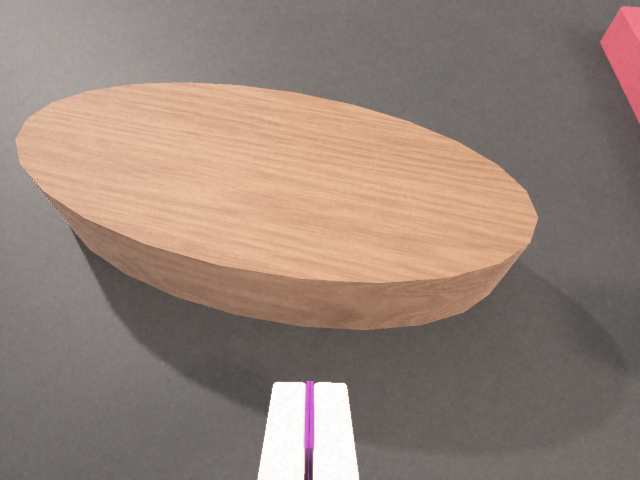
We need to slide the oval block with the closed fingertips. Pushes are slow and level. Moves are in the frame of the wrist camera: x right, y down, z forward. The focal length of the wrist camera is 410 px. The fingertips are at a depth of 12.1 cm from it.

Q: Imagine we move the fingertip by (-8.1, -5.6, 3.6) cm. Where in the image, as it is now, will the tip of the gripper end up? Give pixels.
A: (99, 220)

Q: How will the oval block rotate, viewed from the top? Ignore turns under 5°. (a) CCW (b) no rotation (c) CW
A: c

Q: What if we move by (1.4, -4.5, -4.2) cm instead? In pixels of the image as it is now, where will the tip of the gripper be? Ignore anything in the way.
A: (377, 260)

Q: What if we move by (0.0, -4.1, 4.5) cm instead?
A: (312, 258)

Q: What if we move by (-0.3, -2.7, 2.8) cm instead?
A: (303, 300)

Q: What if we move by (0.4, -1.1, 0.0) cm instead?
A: (322, 367)
